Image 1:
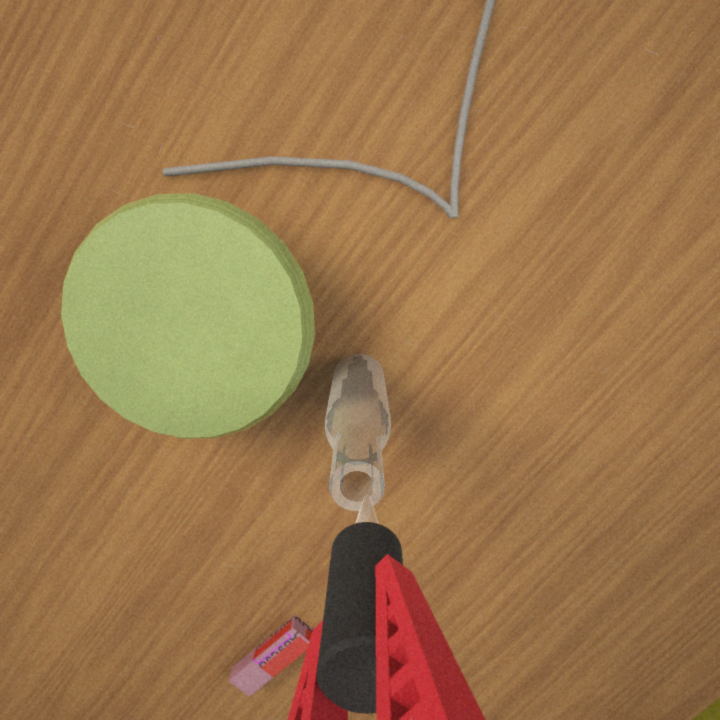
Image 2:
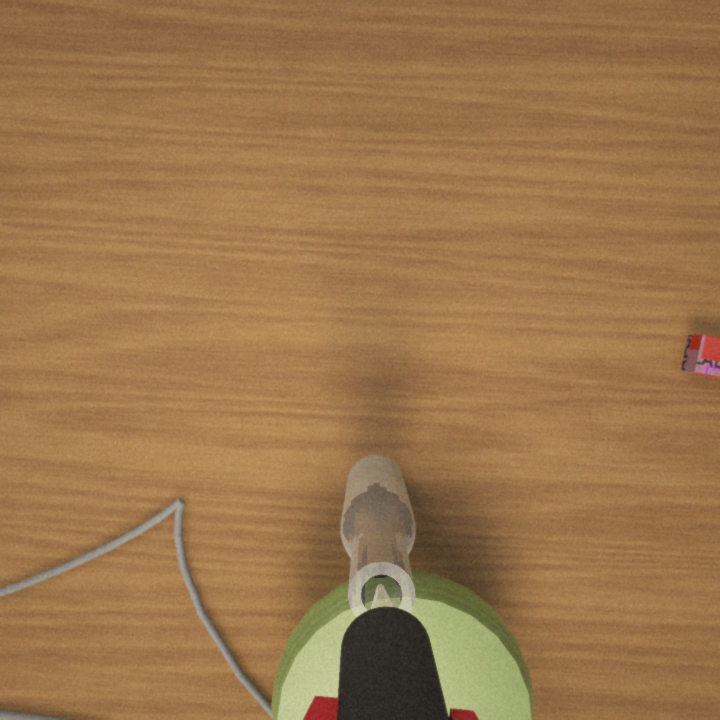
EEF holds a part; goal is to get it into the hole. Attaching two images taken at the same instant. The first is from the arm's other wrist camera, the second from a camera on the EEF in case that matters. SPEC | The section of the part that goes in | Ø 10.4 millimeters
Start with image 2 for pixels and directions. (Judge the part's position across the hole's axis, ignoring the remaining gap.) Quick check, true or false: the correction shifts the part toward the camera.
False
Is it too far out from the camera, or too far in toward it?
Too far in toward the camera, 3.8 mm.
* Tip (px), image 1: [367, 497]
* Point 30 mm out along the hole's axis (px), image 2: [385, 666]
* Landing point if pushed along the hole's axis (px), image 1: [367, 491]
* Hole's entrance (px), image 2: [381, 595]
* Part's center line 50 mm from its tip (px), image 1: [365, 621]
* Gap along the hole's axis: 3.8 mm
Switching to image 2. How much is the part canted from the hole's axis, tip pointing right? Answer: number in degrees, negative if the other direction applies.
-1.0
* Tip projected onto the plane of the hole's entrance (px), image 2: [380, 581]
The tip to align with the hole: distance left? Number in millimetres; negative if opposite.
-0.2
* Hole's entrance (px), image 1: [356, 486]
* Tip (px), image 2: [380, 588]
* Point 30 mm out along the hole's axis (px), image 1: [356, 544]
